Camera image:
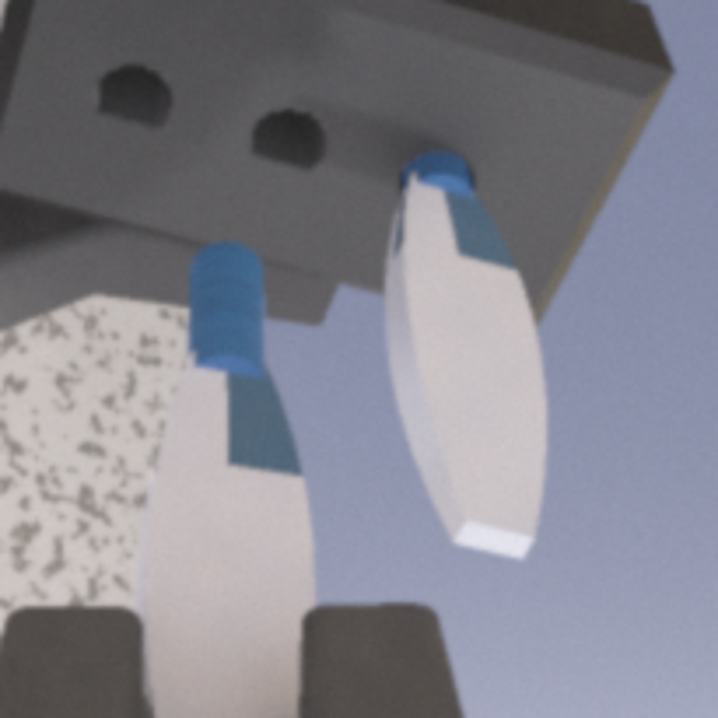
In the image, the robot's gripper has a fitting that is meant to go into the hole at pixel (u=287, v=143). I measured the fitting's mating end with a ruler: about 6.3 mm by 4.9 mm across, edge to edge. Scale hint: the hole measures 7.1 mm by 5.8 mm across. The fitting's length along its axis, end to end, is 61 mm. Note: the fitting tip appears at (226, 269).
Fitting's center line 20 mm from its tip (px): (225, 421)
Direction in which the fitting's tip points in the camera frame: [0.00, -0.64, 0.77]
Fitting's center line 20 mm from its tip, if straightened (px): (225, 421)
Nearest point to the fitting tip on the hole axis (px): (292, 259)
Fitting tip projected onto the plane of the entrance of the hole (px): (227, 153)

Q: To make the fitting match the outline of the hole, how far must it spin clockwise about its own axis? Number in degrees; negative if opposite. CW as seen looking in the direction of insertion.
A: 5

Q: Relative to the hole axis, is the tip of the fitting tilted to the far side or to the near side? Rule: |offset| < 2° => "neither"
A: neither

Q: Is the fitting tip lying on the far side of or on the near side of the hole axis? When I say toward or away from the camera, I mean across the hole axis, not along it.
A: Far side

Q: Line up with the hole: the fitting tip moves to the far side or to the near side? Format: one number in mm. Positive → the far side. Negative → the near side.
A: -1.0

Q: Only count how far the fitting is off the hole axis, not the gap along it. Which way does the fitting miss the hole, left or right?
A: left

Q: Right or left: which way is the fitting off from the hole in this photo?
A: It's off to the left.
